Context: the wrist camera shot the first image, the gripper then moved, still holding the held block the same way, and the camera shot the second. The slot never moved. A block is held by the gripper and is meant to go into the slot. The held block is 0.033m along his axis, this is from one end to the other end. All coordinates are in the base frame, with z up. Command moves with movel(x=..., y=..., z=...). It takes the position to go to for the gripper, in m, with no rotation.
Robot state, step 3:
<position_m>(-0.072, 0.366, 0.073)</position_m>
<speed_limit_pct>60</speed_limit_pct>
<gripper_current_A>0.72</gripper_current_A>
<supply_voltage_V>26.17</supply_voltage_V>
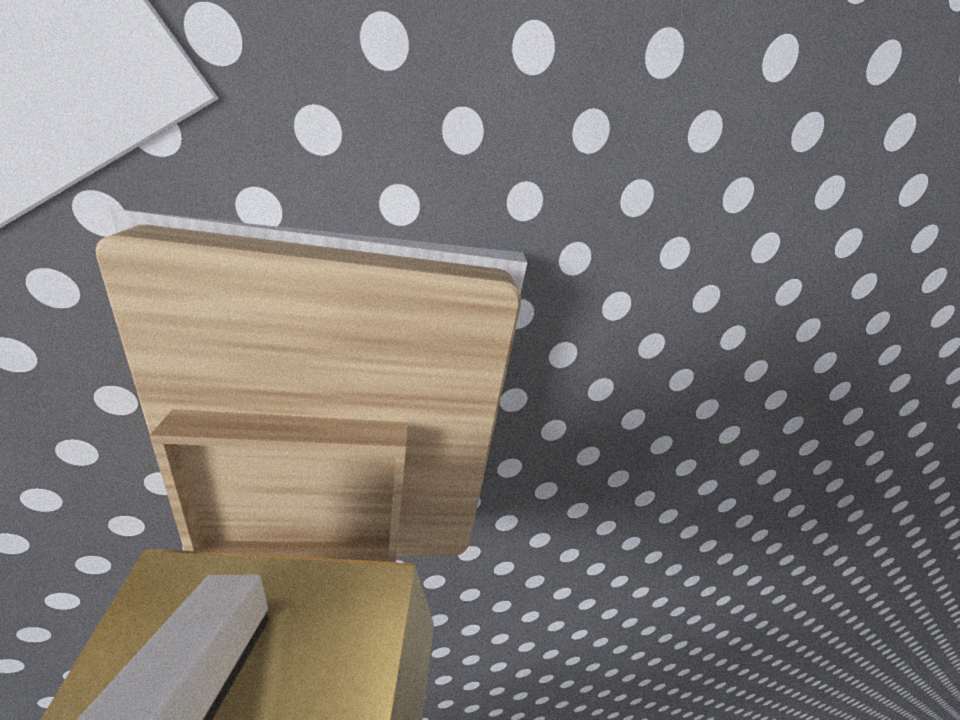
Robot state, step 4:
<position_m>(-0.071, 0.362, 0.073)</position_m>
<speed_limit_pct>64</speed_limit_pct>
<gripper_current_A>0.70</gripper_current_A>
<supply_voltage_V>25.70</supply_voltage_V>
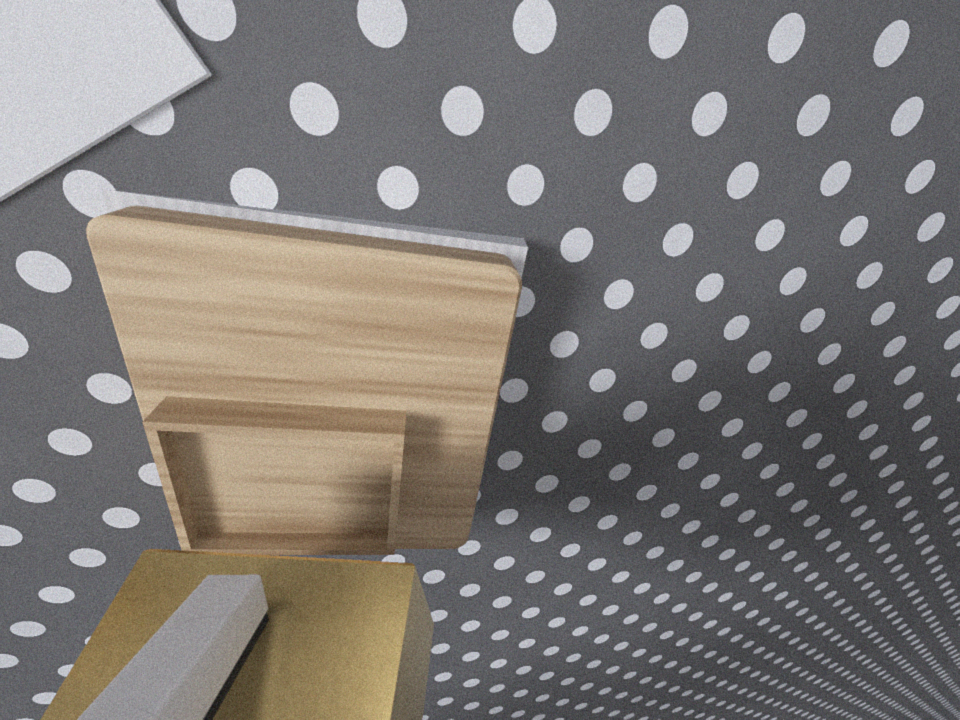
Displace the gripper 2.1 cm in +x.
movel(x=-0.050, y=0.362, z=0.073)
